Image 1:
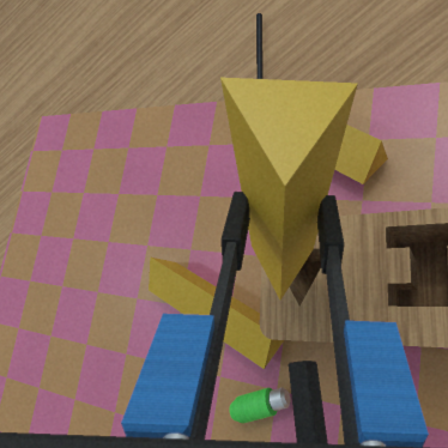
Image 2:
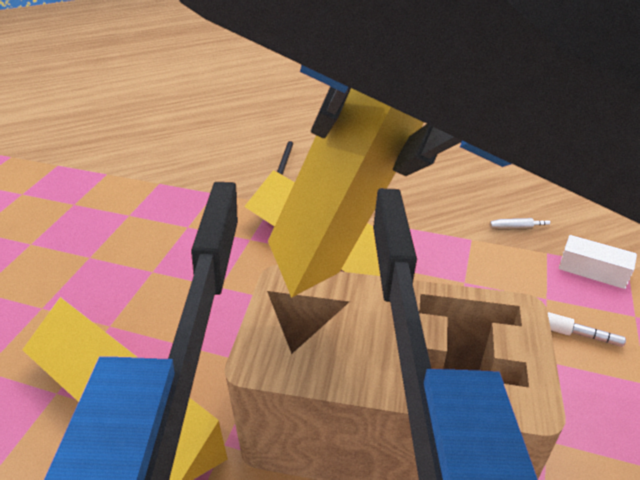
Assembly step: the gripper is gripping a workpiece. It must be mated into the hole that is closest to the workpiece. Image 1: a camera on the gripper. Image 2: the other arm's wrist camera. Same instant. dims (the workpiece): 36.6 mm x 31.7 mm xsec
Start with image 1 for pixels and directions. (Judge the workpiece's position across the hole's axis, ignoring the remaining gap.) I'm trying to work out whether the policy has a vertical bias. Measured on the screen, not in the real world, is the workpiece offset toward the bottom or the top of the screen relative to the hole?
Bottom
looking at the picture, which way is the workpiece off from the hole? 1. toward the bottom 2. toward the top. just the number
1
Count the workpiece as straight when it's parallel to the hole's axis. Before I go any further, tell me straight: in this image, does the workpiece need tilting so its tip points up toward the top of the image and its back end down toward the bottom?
Yes
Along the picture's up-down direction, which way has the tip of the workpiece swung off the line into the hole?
Downward
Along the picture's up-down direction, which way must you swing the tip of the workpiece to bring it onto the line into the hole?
Upward
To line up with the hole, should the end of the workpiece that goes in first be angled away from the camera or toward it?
toward
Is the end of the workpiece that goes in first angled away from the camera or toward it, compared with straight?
away
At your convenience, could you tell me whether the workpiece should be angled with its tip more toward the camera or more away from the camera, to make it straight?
Toward
